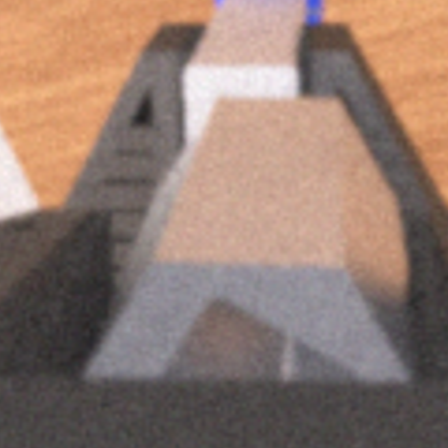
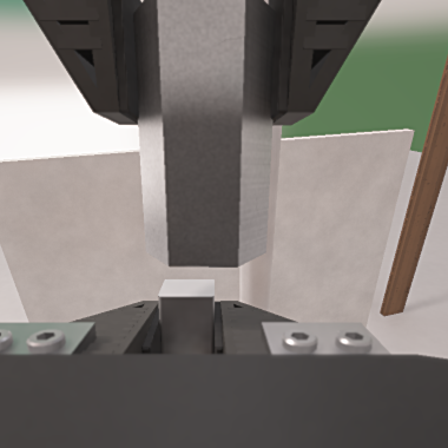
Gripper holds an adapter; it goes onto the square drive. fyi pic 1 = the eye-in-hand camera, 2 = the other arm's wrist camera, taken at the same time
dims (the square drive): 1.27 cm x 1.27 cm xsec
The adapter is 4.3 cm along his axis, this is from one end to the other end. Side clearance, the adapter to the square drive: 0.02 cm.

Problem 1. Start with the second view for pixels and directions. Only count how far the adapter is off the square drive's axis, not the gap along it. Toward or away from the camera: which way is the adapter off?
Toward the camera
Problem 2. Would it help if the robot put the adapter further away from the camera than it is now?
Yes
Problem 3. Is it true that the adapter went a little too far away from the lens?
No
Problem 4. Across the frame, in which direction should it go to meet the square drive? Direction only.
left
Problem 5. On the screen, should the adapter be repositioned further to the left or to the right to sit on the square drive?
It should be repositioned further to the left.
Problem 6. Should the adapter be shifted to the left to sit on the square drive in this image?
Yes
